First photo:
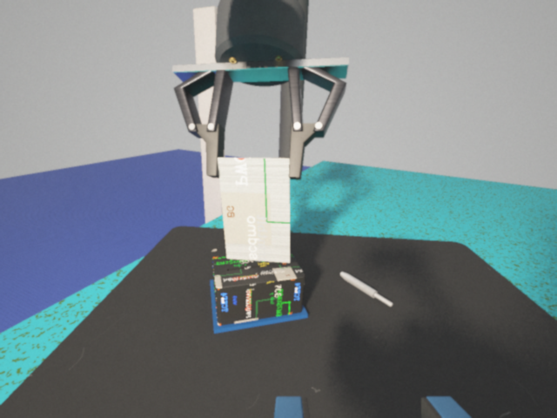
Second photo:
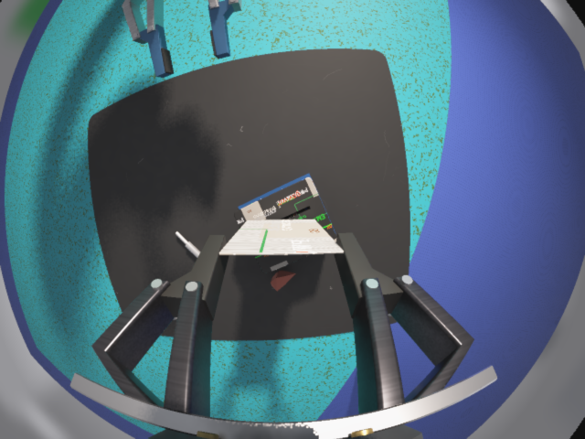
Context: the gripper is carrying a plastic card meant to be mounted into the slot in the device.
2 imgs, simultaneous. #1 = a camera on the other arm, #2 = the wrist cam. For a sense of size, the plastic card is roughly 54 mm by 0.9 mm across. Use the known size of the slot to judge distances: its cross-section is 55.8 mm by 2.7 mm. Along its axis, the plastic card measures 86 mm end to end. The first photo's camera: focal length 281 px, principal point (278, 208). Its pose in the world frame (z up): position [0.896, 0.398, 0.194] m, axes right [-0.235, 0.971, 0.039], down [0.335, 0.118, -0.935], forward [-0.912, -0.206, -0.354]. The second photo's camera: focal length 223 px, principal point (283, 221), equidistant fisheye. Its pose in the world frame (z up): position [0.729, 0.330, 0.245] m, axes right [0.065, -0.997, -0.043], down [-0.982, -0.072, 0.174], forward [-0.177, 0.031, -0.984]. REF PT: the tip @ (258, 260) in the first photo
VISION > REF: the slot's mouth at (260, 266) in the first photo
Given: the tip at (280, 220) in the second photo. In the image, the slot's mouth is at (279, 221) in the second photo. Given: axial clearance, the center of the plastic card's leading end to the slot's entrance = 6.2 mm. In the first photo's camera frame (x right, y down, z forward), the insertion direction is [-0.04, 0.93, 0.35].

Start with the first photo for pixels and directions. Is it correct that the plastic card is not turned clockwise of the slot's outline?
No

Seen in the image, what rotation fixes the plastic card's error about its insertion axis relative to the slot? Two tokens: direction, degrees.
anticlockwise 24

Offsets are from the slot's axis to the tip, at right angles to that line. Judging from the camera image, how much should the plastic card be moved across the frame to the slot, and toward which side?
2 mm toward the right

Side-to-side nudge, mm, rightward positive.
2 mm

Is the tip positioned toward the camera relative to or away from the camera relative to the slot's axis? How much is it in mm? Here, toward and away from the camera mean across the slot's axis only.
Toward, 1 mm

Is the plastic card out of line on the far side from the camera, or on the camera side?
On the camera side, 1 mm.

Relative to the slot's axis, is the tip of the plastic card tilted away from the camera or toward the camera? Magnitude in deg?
Toward, 1 degree
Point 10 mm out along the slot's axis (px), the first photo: (260, 255)
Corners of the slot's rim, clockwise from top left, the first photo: (227, 268), (291, 261), (292, 263), (227, 270)
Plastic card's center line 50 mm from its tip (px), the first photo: (255, 204)
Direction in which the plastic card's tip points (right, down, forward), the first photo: [0.02, 0.94, 0.35]
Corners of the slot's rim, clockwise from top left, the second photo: (248, 233), (309, 205), (310, 208), (250, 236)
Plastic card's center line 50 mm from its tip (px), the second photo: (281, 234)
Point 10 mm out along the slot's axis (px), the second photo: (278, 223)
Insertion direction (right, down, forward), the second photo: [0.04, -0.17, 0.98]
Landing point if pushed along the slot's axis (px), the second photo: (281, 219)
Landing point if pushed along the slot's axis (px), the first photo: (257, 266)

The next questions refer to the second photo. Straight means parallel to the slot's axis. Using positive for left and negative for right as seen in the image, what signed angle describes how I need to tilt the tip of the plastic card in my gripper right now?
-3°

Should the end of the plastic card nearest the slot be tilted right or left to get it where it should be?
right

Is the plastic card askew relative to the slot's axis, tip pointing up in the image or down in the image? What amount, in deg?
0 degrees
